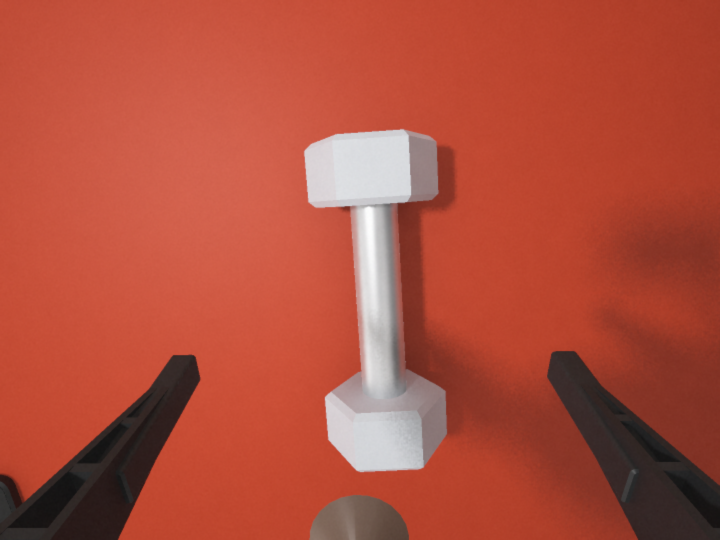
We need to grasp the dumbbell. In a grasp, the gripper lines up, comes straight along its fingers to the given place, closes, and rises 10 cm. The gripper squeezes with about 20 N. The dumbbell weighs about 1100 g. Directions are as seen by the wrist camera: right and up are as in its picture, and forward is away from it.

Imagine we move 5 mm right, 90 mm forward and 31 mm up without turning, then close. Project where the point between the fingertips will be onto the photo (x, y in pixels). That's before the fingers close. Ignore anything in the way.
(376, 258)

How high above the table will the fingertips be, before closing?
44 mm

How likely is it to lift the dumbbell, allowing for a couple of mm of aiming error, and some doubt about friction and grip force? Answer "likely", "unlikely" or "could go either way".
unlikely

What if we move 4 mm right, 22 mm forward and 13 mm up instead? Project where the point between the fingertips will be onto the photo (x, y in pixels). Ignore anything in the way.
(383, 310)

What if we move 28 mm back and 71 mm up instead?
(375, 47)
